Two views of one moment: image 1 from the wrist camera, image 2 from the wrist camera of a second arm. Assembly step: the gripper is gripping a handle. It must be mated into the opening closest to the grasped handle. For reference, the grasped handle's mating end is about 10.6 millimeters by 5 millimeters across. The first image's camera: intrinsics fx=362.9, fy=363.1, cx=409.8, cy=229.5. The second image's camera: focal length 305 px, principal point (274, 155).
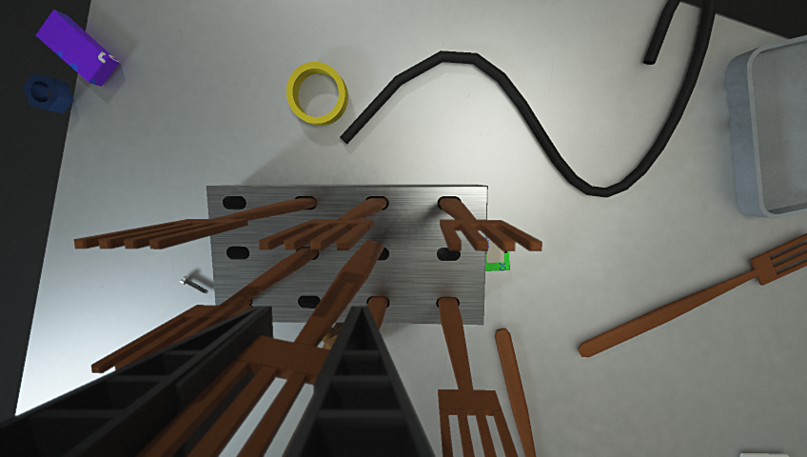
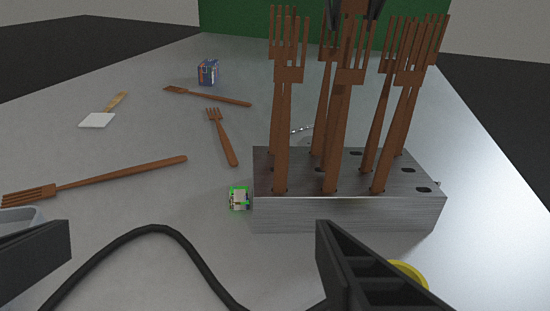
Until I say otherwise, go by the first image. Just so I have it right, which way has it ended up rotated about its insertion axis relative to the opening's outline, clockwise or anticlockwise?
Clockwise
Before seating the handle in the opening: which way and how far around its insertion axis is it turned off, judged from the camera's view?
clockwise 11°
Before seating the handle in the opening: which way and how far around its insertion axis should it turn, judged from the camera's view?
counterclockwise 11°
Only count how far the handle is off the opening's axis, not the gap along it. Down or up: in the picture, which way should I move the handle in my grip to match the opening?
down
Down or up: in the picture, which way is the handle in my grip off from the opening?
up
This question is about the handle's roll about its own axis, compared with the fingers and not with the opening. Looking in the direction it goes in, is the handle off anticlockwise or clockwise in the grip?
clockwise
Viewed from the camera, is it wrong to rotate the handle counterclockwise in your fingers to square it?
No
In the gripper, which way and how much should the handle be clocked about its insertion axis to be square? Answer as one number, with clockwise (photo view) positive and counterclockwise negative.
-11°
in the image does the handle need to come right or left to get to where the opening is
right
